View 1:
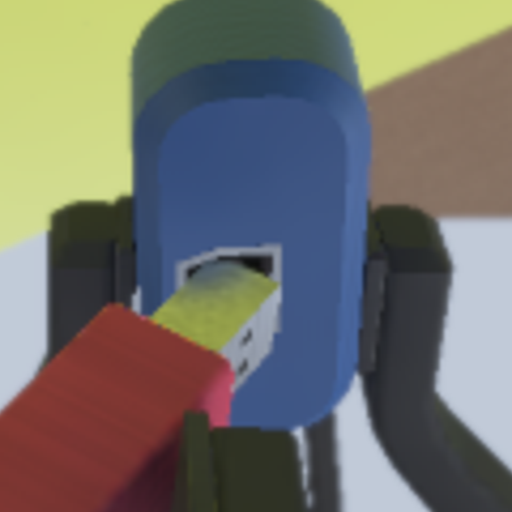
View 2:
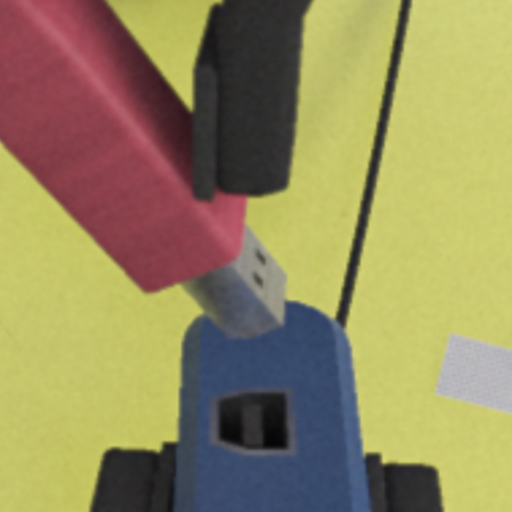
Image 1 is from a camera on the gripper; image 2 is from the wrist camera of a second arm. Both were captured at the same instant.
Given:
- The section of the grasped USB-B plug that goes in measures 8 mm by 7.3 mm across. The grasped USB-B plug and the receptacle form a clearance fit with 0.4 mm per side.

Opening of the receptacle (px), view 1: (229, 291)
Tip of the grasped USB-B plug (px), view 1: (241, 299)
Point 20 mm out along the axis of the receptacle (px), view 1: (243, 434)
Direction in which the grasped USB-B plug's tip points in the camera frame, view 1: [0.57, -0.56, 0.60]
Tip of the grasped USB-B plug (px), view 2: (258, 311)
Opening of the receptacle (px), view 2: (252, 420)
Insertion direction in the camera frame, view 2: [-0.07, 0.68, 0.73]
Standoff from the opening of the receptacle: 0.0104 m
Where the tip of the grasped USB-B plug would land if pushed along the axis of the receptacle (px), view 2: (255, 376)
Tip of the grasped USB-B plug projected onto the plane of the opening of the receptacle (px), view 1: (233, 230)
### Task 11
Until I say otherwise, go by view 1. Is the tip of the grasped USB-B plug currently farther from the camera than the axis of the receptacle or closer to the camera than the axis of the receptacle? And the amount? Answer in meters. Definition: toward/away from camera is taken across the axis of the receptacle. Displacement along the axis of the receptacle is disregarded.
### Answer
Closer, 0.0072 m
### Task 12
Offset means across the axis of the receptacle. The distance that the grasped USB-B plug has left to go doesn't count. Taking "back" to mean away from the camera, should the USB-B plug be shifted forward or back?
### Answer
back
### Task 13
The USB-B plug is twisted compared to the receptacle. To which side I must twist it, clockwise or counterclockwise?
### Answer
Counterclockwise
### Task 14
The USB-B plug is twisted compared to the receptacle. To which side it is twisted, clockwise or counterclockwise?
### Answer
Clockwise
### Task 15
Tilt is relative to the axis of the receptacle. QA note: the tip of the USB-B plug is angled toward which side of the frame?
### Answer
Right
